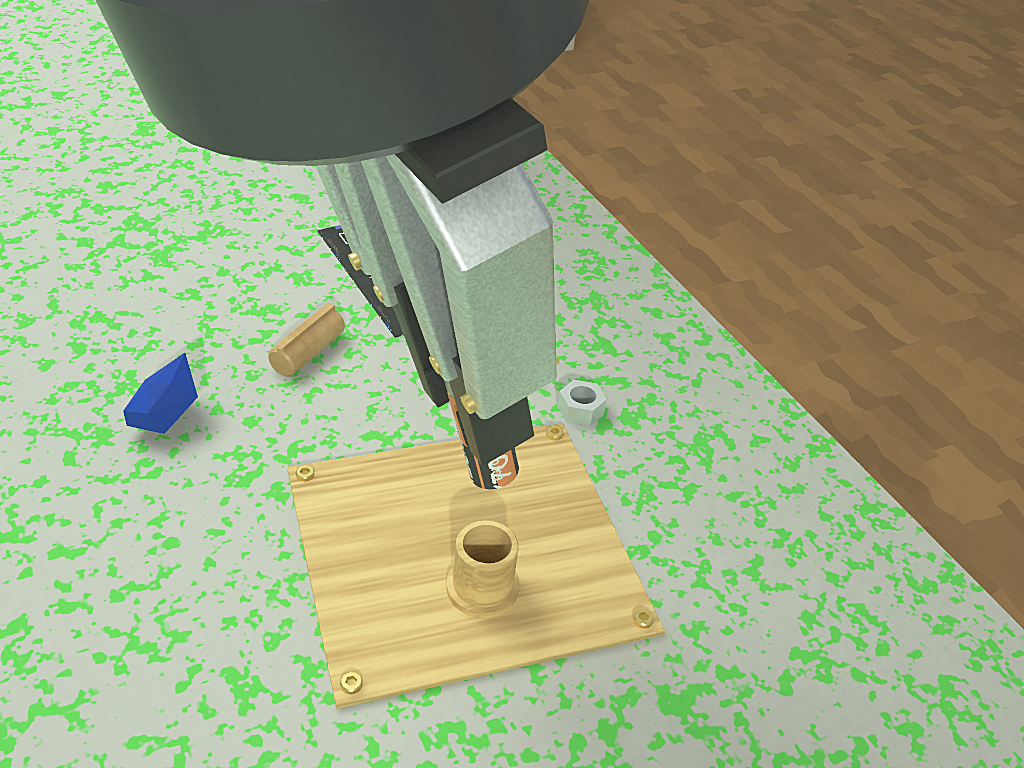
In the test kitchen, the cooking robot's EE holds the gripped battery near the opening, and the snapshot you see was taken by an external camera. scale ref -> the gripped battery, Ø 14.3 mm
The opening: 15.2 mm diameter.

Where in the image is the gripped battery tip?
(494, 471)
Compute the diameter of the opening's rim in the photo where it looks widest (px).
49 px
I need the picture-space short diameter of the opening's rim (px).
38 px
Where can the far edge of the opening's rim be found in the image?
(489, 525)
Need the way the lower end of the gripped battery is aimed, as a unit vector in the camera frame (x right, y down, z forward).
[0.16, 0.75, 0.64]
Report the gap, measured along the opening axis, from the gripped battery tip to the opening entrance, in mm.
33.8 mm
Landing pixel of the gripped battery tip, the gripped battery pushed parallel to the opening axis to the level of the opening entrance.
(486, 547)
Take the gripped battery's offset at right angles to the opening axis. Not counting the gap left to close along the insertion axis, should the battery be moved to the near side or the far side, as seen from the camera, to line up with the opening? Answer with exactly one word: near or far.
far
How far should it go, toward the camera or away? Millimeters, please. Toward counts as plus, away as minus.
-1.6 mm
